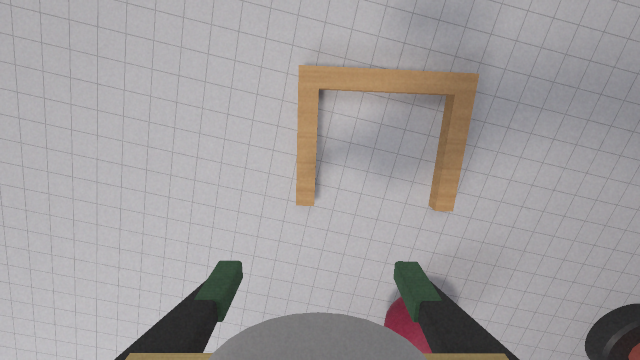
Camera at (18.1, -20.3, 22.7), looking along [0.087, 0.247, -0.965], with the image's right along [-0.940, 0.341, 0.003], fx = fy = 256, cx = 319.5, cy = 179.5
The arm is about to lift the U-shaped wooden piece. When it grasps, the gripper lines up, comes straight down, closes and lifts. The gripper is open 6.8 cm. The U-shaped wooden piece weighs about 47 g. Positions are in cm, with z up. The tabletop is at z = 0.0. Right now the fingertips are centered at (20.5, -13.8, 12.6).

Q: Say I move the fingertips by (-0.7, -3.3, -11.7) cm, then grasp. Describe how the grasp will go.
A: It's held firmly, and lifts cleanly.

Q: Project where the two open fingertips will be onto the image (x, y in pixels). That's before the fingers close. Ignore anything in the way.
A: (273, 154) and (353, 154)
